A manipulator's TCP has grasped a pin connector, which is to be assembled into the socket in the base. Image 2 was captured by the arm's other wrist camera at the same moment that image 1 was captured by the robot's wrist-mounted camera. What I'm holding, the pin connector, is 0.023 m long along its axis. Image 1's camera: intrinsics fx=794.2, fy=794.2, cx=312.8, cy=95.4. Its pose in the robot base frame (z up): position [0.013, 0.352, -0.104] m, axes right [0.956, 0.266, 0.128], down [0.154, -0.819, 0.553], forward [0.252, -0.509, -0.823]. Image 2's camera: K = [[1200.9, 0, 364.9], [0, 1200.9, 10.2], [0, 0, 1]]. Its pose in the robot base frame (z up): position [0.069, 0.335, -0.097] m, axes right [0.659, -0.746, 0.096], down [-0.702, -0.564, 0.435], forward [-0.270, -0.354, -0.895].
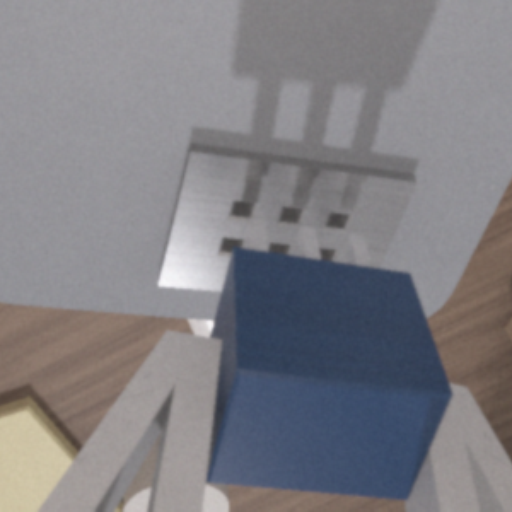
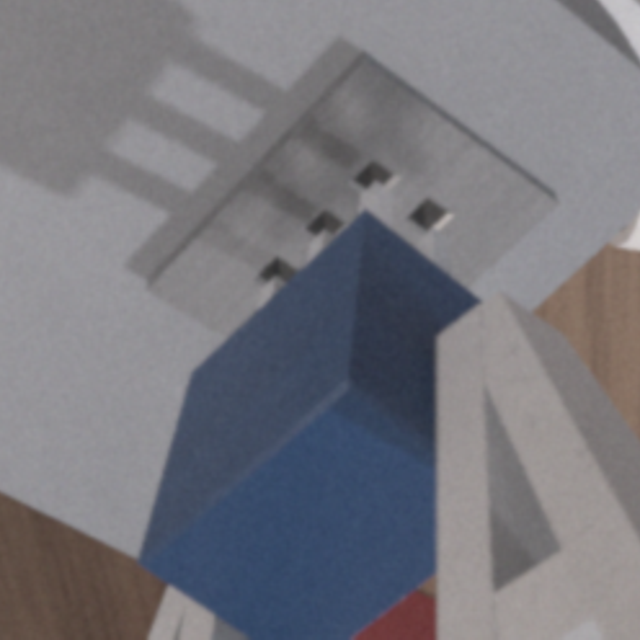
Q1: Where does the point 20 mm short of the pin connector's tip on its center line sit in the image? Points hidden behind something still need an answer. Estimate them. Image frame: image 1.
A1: (323, 408)

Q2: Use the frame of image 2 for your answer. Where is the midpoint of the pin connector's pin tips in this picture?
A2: (354, 265)

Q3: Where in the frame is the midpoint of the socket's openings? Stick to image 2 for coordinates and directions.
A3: (352, 247)

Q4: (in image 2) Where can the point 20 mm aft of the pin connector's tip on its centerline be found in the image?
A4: (329, 491)

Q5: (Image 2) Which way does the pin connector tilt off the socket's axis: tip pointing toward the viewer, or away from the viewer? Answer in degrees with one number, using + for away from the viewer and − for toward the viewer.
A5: +4

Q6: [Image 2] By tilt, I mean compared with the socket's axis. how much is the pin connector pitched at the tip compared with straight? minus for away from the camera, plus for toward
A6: -4°

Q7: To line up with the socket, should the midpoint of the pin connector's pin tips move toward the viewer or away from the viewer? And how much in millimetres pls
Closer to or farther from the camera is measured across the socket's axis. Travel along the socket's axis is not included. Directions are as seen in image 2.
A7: Away, 1.3 mm

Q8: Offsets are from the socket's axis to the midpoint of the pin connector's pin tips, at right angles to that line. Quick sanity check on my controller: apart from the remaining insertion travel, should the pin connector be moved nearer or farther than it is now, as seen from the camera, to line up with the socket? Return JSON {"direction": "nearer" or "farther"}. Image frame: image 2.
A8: {"direction": "farther"}

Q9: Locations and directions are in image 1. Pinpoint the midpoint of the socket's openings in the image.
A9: (285, 235)

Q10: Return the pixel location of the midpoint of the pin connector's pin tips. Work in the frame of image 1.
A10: (299, 254)

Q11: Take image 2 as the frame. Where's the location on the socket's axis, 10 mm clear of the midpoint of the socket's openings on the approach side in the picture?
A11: (366, 344)

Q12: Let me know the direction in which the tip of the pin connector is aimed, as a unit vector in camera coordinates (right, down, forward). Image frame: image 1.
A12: [-0.11, -0.41, 0.90]

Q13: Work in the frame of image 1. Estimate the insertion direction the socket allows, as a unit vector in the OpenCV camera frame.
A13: [-0.13, -0.55, 0.82]

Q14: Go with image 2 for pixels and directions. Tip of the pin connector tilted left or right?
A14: Right

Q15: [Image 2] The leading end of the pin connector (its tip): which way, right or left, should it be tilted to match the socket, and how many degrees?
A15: Left, 8°

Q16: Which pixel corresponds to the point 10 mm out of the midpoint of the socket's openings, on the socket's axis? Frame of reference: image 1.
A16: (295, 309)

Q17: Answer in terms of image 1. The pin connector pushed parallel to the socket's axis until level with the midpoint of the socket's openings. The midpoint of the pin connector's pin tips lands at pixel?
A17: (295, 229)

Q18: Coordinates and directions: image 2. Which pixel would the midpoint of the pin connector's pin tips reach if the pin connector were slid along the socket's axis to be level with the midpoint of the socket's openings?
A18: (350, 232)
